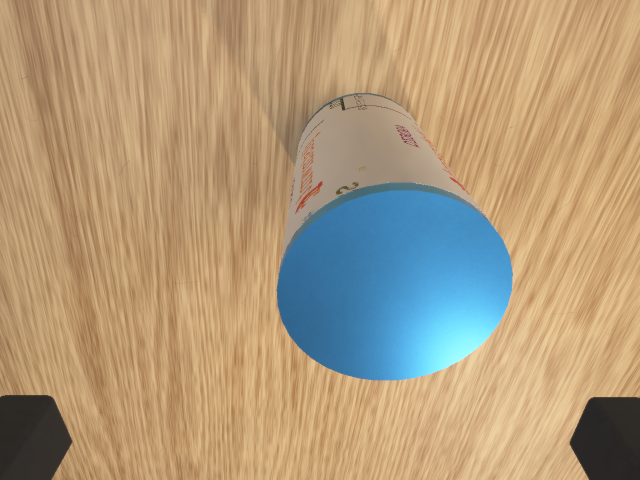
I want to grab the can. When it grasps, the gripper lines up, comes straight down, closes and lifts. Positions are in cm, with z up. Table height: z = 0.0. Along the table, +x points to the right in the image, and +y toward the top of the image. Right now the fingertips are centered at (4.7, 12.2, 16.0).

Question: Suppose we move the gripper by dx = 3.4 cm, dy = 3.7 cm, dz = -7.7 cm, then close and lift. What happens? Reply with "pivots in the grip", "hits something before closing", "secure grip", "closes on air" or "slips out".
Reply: slips out

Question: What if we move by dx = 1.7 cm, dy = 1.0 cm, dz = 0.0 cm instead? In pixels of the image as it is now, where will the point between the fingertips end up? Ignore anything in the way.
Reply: (405, 387)

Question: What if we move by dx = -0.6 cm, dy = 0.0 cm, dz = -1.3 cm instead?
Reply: (295, 373)
